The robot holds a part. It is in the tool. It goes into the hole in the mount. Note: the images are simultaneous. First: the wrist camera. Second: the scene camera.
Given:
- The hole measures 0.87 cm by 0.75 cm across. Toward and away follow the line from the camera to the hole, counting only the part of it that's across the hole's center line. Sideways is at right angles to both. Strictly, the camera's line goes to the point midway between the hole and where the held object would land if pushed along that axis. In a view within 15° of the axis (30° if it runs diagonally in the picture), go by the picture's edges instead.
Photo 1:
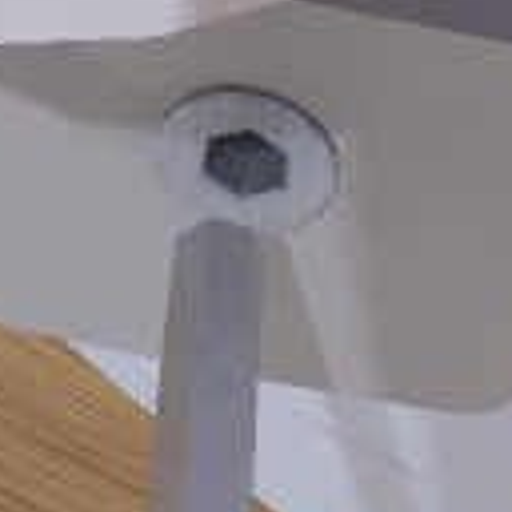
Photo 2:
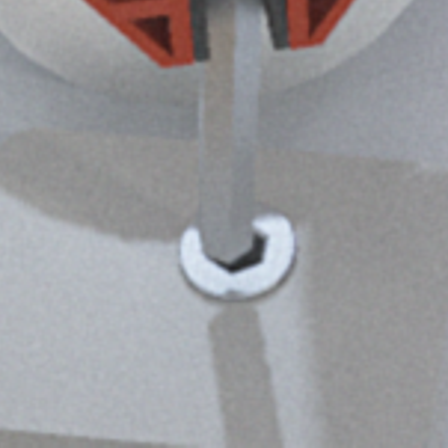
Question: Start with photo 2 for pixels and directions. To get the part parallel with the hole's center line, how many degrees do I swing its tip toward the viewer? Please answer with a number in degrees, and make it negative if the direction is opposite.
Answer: 1
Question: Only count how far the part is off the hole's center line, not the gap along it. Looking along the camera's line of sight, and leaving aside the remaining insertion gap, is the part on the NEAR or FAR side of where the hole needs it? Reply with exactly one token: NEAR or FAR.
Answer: NEAR
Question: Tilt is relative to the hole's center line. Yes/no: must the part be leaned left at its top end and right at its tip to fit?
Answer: yes
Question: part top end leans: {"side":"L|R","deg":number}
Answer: {"side":"R","deg":5}
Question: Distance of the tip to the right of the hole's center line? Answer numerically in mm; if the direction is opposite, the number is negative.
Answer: -2
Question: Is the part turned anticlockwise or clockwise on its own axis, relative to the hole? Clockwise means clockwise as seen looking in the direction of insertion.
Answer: Anticlockwise
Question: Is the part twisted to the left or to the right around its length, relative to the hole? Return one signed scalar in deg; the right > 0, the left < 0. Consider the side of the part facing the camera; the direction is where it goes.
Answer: 18
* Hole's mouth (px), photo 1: (243, 168)
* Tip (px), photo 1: (221, 245)
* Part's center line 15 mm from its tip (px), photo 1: (209, 378)
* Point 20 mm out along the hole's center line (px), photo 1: (207, 337)
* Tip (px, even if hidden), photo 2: (225, 240)
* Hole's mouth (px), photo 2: (237, 246)
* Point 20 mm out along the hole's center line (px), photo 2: (227, 165)
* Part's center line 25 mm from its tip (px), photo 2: (227, 137)
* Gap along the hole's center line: 7 mm
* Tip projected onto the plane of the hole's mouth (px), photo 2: (228, 266)
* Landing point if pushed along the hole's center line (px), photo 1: (232, 193)
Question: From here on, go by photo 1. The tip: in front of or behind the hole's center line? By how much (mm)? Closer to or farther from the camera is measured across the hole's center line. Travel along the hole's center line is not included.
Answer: 3 mm behind
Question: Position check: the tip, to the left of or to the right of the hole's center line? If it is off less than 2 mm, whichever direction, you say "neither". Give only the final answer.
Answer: neither
